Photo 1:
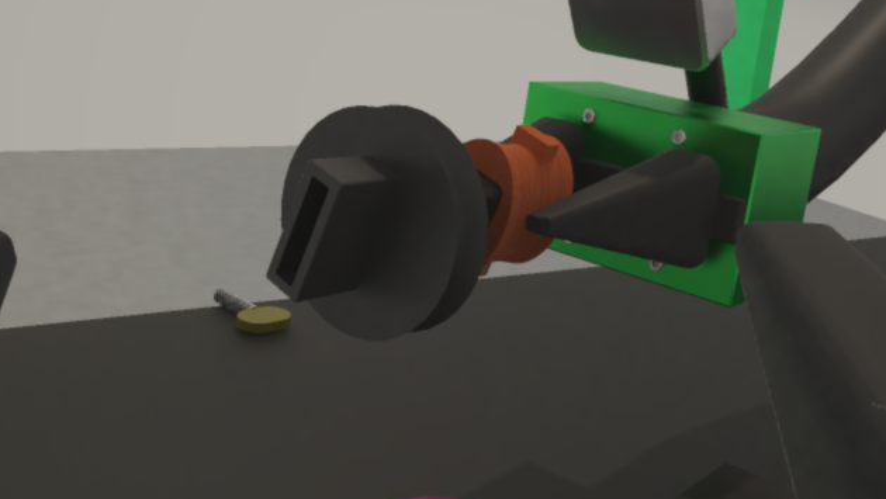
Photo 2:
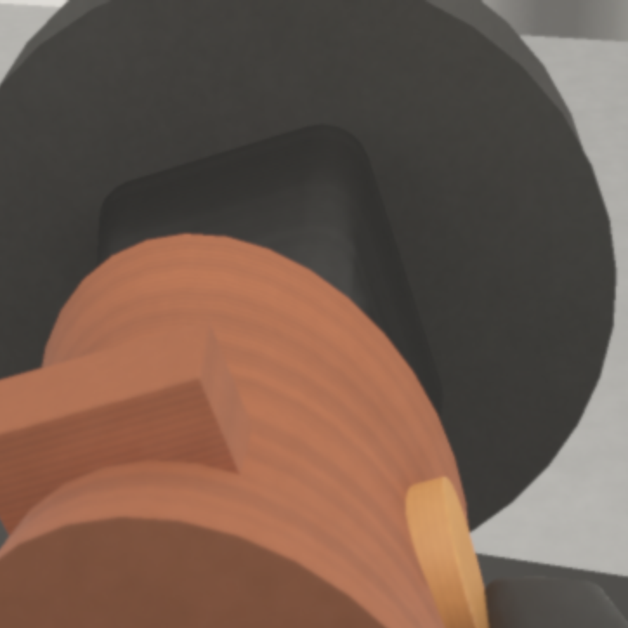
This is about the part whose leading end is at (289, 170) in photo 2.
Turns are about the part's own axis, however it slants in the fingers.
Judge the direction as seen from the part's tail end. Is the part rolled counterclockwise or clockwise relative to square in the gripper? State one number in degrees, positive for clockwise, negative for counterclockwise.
-16.9
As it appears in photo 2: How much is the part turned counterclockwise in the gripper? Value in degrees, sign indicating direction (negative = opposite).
16.9
